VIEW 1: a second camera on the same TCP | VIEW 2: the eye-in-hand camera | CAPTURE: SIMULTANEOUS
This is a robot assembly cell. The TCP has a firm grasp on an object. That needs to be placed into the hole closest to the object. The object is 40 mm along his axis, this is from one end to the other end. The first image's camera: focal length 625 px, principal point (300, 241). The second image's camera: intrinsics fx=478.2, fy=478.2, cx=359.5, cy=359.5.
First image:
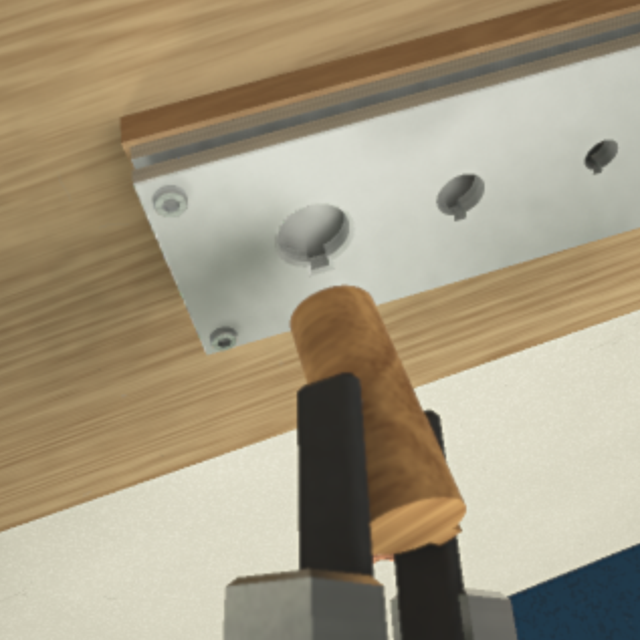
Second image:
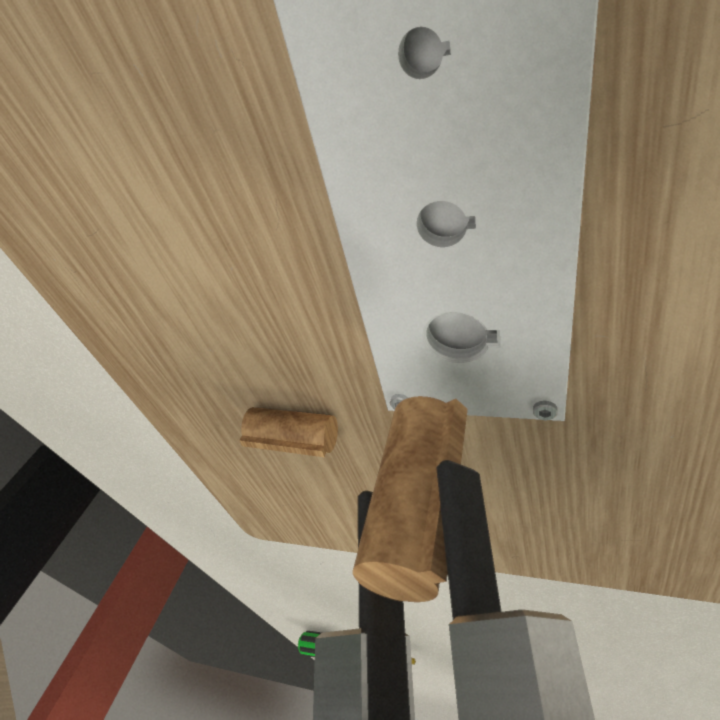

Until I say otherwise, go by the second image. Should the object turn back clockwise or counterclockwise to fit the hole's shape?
clockwise

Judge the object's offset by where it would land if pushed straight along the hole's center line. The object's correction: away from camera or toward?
Toward the camera.

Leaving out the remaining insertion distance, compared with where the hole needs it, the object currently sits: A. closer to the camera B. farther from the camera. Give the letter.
B

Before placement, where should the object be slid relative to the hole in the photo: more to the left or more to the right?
It should be slid more to the right.

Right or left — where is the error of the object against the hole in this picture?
Left

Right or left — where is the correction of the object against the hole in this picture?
Right
